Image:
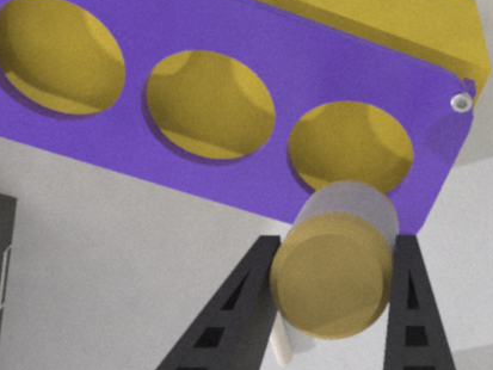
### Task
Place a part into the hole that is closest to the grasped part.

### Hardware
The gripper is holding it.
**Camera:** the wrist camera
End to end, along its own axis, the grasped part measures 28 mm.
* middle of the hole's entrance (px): [349, 157]
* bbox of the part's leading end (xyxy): [308, 184, 391, 265]
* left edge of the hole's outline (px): [286, 144]
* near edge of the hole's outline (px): [362, 102]
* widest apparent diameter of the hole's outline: 128 px
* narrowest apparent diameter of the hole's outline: 106 px
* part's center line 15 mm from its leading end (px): [340, 254]
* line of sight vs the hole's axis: 36.1°
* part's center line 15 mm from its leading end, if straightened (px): [339, 274]

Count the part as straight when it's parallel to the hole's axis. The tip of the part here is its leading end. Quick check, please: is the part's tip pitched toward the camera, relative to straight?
No

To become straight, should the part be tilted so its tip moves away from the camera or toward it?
It should be tilted so its tip moves toward the camera.

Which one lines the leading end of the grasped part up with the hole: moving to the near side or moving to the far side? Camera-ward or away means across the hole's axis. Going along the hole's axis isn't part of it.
near side
